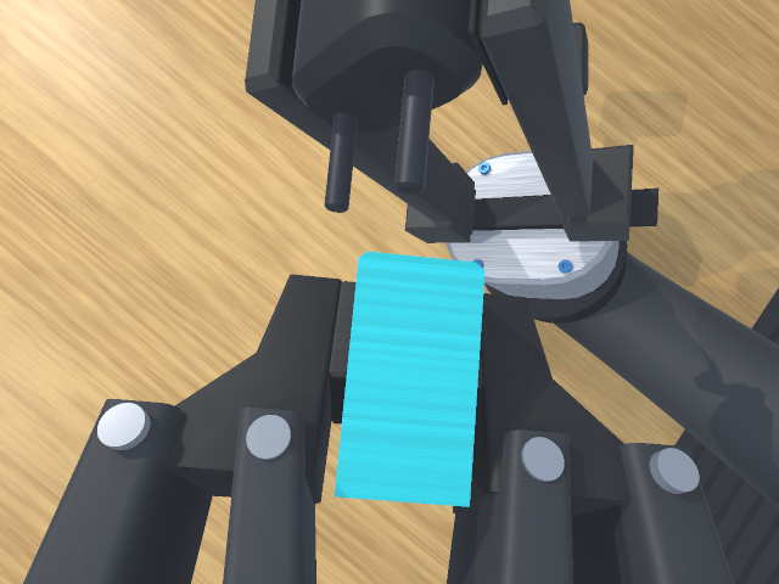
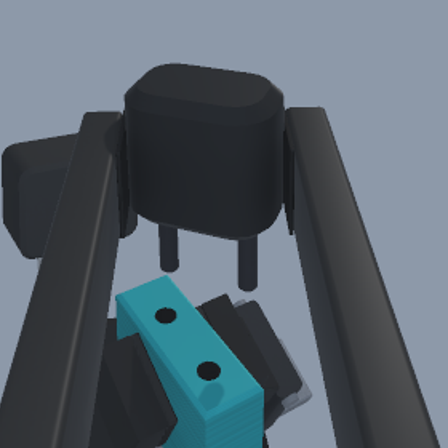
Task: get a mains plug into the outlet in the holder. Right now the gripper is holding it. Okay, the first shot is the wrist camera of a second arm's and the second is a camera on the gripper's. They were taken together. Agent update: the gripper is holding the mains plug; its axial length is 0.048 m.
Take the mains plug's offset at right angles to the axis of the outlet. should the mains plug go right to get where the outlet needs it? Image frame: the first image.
yes
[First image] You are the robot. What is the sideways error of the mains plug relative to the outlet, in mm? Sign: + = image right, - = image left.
-7.5 mm
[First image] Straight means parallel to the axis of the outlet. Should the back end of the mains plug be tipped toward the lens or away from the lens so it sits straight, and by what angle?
Away from the lens, 2.0°
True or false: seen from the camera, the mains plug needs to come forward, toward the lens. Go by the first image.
False
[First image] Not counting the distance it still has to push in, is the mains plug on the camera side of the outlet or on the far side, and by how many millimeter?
On the camera side, 3.3 mm.
